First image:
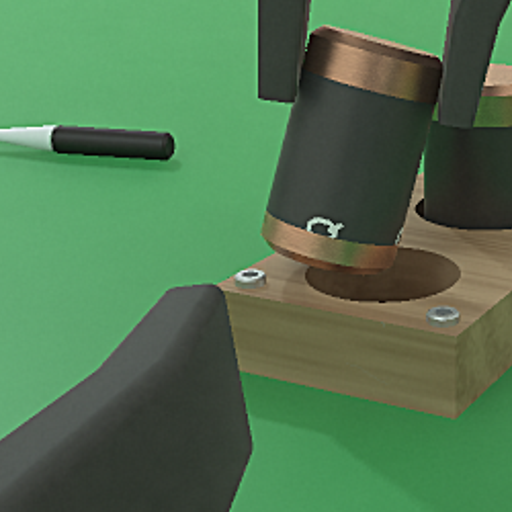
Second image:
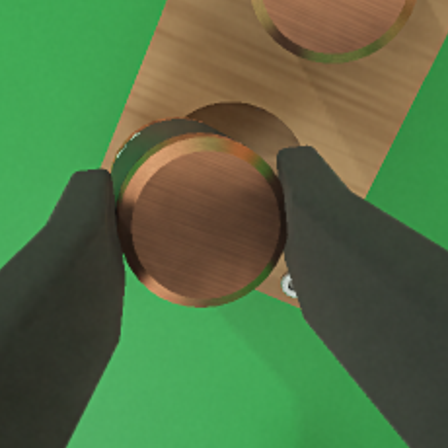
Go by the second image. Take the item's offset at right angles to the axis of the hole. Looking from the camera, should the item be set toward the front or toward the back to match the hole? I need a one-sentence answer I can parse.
It should be set toward the front.
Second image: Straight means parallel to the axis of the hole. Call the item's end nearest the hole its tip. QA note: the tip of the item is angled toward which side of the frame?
Left
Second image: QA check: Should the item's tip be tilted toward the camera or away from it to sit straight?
The tip should be tilted 14° toward the camera.
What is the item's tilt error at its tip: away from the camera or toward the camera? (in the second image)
The tip is off by 14° away from the camera.
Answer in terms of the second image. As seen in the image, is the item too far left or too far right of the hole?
Too far left
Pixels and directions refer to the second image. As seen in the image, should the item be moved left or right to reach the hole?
Right
